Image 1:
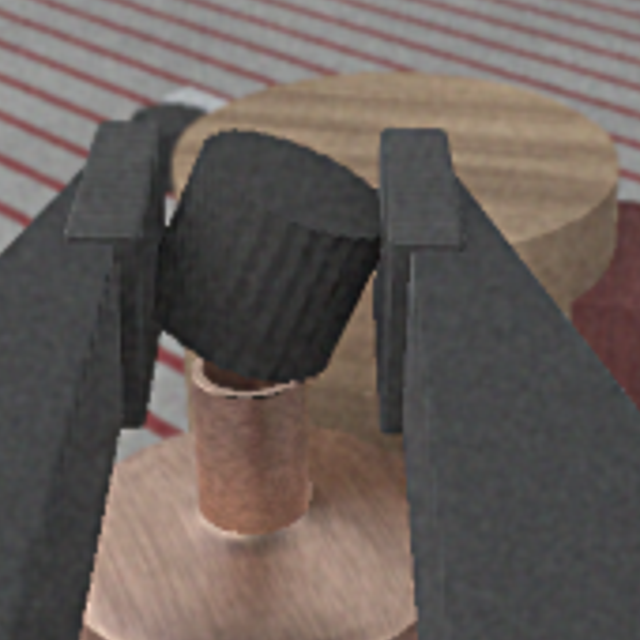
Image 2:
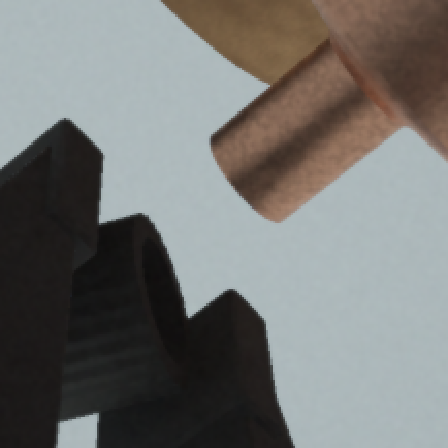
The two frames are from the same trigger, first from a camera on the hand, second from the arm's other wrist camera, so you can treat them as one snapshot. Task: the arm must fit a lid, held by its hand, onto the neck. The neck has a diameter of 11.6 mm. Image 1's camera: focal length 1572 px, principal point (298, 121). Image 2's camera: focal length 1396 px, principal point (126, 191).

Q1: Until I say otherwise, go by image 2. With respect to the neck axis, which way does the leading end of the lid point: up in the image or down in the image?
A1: down
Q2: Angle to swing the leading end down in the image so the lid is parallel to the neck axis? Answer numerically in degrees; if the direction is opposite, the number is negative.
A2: -23
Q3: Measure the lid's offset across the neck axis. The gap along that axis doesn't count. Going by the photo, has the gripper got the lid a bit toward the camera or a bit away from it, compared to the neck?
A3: A bit toward the camera, 10.2 mm.
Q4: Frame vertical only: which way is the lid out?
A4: Toward the bottom
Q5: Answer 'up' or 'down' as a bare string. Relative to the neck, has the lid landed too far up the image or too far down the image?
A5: down
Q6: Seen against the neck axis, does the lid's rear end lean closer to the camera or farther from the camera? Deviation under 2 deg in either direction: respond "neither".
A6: closer
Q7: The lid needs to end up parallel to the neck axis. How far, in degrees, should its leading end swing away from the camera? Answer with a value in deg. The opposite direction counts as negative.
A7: -7
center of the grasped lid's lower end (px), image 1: (236, 322)
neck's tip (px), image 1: (249, 365)
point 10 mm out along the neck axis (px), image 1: (245, 277)
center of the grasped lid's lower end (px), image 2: (164, 300)
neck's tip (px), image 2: (245, 179)
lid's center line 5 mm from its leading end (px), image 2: (117, 313)
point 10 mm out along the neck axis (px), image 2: (174, 236)
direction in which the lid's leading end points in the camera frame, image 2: [0.94, -0.27, -0.23]
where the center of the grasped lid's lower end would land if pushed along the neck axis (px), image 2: (251, 232)
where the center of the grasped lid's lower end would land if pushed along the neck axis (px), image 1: (240, 429)
